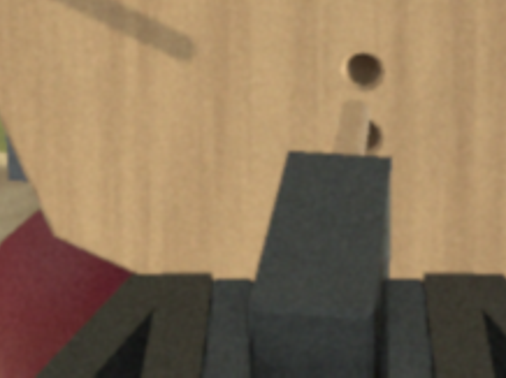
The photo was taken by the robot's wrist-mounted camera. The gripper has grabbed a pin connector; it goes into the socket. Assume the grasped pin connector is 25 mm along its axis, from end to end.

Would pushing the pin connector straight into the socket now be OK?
Yes. It's lined up and straight, so guide it straight in.
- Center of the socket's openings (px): (362, 104)
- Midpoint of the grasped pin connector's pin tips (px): (354, 148)
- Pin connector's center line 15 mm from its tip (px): (331, 287)
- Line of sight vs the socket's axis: 28 degrees
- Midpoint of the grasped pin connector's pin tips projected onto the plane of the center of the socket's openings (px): (362, 103)
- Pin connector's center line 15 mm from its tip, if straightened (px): (330, 287)
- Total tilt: 0 degrees
